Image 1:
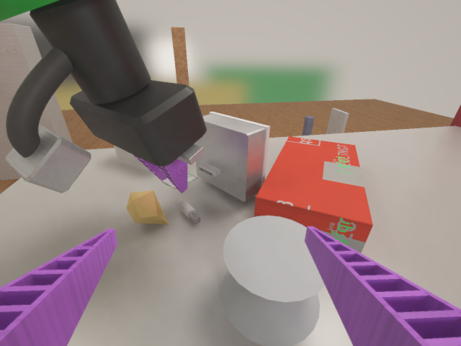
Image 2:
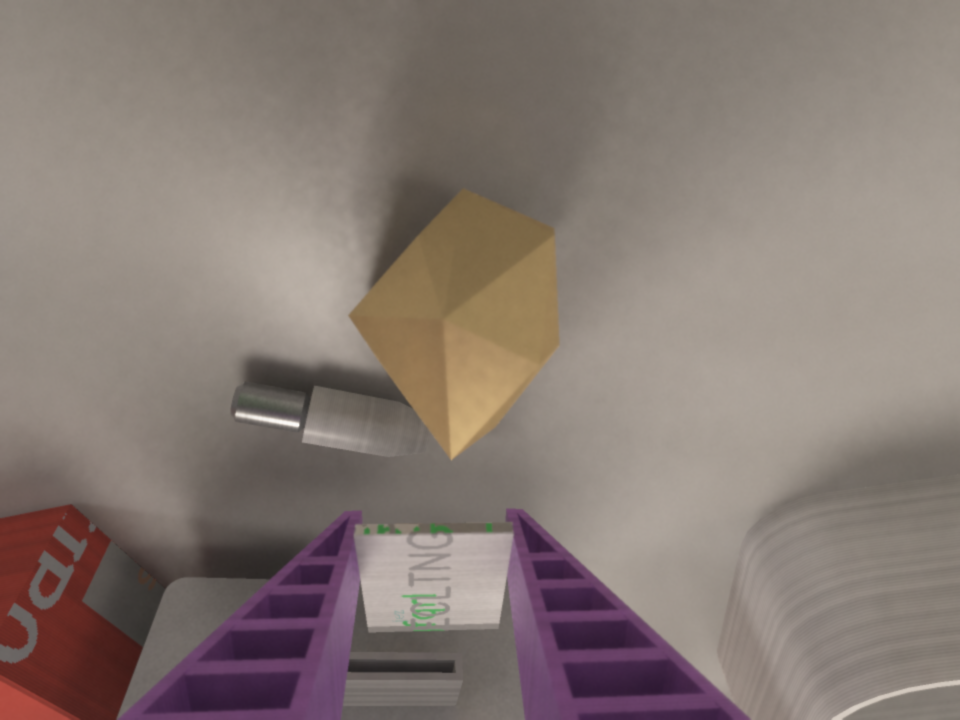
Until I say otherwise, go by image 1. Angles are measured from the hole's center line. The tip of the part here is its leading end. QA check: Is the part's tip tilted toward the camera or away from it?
The tip is tilted 5° away from the camera.

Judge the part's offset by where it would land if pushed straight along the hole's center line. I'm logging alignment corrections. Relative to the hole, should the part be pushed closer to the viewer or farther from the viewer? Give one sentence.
It should be pushed closer to the viewer.

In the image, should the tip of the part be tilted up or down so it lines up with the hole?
down

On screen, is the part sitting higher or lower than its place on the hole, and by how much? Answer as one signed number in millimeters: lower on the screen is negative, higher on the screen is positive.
+3.6 mm
